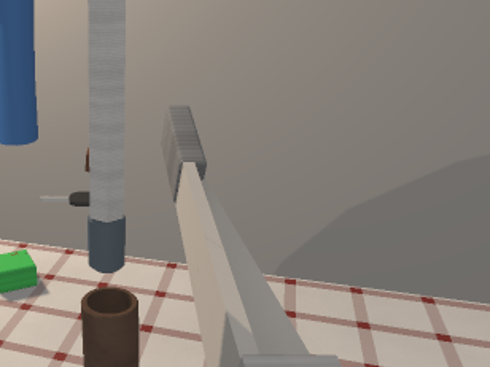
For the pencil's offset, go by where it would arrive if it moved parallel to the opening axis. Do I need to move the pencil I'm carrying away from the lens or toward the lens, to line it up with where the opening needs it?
I need to move it away from the lens.
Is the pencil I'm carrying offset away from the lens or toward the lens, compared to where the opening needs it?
It's offset toward the lens.
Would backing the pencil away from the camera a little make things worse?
No
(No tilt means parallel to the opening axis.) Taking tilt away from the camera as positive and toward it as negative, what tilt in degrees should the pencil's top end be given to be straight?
+3°
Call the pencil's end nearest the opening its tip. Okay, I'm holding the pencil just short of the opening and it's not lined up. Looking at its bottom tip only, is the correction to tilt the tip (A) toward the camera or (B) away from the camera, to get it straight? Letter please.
A
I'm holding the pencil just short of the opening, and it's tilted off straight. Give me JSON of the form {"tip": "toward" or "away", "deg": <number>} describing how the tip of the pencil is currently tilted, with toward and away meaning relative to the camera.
{"tip": "away", "deg": 3}
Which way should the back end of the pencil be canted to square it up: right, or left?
It should be canted left.
